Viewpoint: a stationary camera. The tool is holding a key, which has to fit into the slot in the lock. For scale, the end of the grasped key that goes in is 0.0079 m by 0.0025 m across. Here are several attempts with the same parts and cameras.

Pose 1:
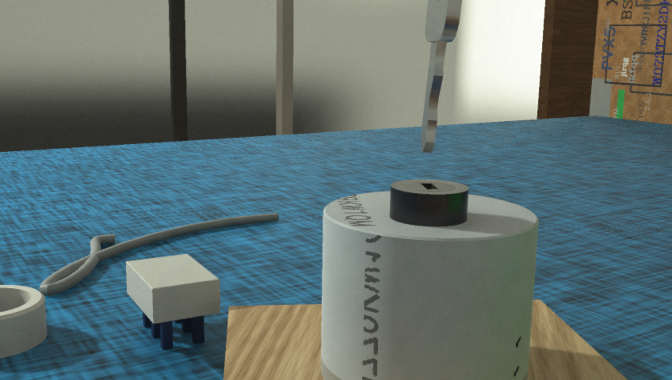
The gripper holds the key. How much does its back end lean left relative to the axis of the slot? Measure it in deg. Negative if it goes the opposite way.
-4
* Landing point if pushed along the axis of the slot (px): (425, 185)
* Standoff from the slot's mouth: 9.2 mm

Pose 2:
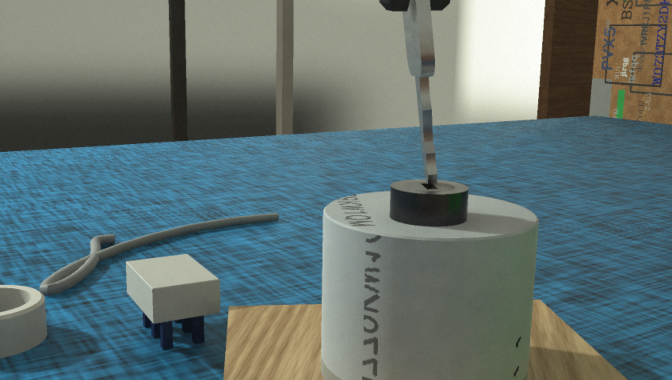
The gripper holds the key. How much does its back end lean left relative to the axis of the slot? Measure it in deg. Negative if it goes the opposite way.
8
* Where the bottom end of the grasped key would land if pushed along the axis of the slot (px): (431, 184)
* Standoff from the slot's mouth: 0.3 mm
